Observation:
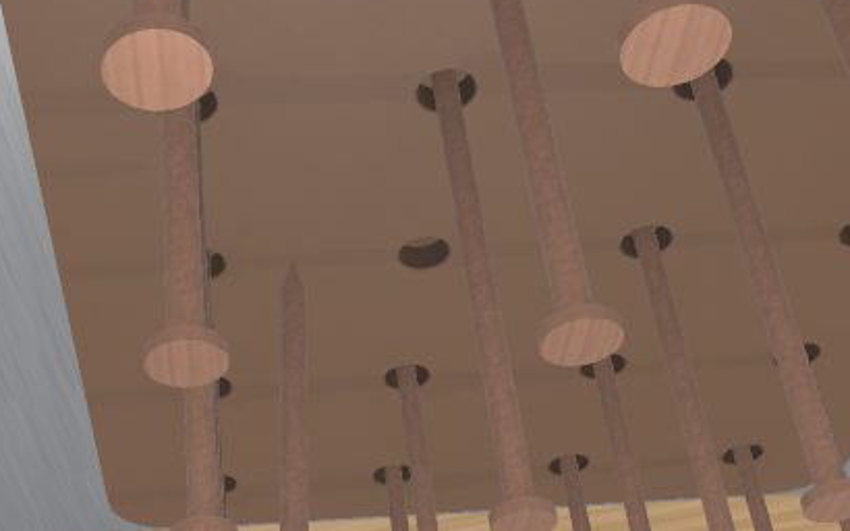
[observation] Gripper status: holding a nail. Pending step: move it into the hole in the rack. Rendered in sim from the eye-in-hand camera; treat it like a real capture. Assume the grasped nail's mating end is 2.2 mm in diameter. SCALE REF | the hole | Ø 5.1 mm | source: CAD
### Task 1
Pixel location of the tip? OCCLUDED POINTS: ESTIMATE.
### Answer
(292, 260)
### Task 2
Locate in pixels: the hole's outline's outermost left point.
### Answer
(398, 257)
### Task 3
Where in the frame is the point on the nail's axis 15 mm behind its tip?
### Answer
(293, 403)
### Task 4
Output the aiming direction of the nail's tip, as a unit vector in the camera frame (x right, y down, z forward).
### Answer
[0.00, -0.83, 0.56]
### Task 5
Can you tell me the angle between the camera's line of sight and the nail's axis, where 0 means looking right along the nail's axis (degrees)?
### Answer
50.8
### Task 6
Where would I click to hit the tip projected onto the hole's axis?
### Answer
(438, 345)
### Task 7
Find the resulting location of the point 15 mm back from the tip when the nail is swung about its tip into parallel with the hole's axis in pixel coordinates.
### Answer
(305, 405)
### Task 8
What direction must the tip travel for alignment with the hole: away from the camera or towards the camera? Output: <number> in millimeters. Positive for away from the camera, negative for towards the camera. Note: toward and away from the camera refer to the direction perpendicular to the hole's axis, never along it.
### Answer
+16
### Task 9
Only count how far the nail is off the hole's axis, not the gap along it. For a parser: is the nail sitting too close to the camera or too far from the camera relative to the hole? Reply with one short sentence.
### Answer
It is too close to the camera.
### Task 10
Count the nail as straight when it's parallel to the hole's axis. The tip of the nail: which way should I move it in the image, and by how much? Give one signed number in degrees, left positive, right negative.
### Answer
3.5°
